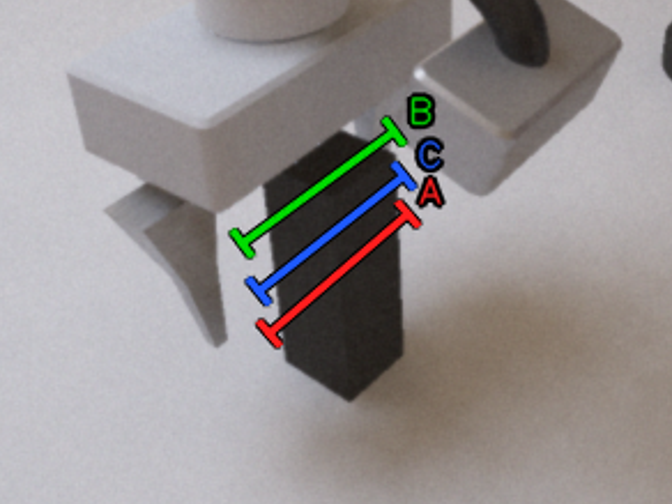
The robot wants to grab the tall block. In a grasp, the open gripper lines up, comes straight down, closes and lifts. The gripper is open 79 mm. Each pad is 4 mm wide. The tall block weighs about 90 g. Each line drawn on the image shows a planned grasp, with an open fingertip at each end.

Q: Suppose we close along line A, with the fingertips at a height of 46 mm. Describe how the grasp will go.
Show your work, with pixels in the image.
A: Open fingertips: [269, 333] and [407, 213]
Way in: clear.
The fingers overlap it by 48 mm from their tips.
Width at the pads: 31 mm
Once gripped, the pads press on it head-on.
Weight: about 90 g
Center of mass: [336, 264], 3 mm horizontally from the middle of where it's gripped
The pads can hold that.
Answer: It's held firmly, and lifts cleanly.
